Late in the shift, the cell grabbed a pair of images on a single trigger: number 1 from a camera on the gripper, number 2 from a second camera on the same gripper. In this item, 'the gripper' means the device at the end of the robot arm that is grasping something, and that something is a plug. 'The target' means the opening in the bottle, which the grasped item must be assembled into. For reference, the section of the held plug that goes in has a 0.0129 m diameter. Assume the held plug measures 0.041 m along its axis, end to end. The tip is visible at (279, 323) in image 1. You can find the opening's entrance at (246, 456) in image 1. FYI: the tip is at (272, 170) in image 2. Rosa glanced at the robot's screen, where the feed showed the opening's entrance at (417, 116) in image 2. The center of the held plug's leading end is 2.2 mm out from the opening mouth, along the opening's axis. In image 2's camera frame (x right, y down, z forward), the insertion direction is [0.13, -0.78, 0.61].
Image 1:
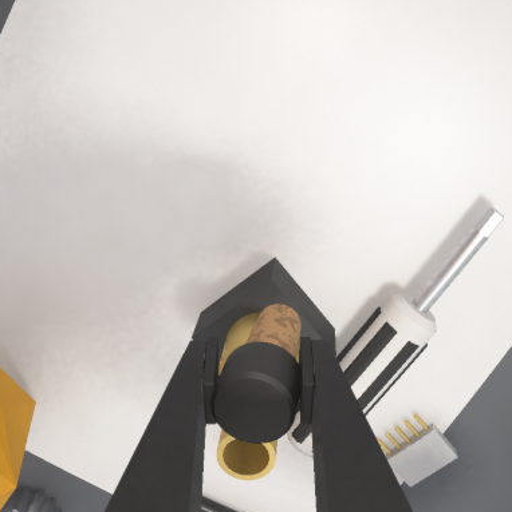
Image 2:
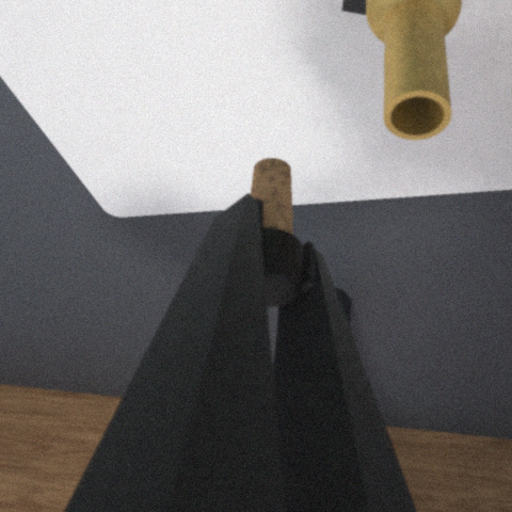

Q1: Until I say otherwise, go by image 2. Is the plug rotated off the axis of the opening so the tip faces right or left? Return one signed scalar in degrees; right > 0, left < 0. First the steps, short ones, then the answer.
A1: Tip at (272, 170)
30 mm back along its center line: (268, 257)
If it were straight, that would be at (258, 254)
The difference has a component of 9.6 px right
At about 3.73 px/mm, that's 9.6 / 3.73 = 2.6 mm
Its back end leans asin(2.6 / 30) = 5° that way, so its tip points left
Final answer: -5
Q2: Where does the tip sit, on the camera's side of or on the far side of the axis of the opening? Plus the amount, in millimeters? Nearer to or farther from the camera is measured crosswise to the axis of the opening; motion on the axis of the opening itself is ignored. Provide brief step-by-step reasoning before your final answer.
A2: Image 2: tip at (272, 170), opening at (417, 116)
Image 1: tip at (279, 323), opening at (246, 456)
Let g be the gap along the axis, d the offset away from image 2's camera, and s the offset to the right in image 2
s ≈ -38.8 mm
In image 2 it looks 12.5 mm out along the axis: 0.68 g + 0.72 d + 0.13 s = 12.5
In image 1 it looks -34.9 mm out along the axis: 0.59 g - 0.45 d + 0.67 s = -34.9
Solving: g = 2.0 mm, d = 22.4 mm
Final answer: 22.4 mm to the far side
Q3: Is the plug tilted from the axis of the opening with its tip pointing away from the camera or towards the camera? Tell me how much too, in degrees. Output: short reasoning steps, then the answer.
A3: If it were straight, the plug would be seen about 49° from end-on
It's seen about 51° from end-on
Its back end leans 51 - 49 = 2° away from the camera, so its tip points towards the camera
Final answer: 2° towards
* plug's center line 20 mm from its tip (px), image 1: (267, 362)
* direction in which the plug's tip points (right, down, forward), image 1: [0.16, -0.45, 0.88]
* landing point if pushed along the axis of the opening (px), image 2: (273, 164)
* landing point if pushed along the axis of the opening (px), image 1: (279, 320)
